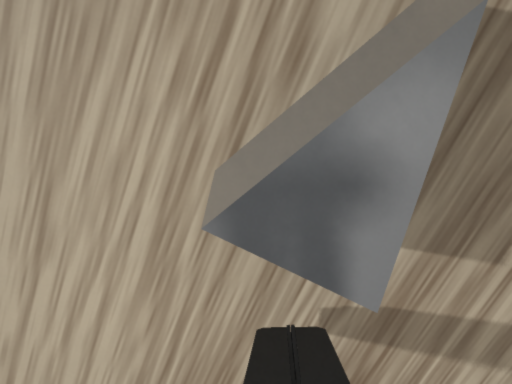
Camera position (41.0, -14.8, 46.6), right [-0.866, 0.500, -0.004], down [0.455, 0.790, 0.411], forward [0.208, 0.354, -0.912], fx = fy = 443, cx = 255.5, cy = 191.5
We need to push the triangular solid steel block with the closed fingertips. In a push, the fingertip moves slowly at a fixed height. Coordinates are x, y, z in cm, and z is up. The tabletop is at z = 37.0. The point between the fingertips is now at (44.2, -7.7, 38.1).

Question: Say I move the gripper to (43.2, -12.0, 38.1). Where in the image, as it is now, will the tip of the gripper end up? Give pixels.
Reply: (234, 180)

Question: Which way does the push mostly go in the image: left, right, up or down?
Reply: up

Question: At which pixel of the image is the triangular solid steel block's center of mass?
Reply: (334, 166)

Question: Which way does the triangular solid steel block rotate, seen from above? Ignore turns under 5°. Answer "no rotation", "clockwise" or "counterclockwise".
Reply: clockwise

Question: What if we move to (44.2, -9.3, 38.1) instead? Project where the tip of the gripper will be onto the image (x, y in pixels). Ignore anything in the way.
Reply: (257, 291)

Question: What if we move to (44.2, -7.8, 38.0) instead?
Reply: (286, 330)
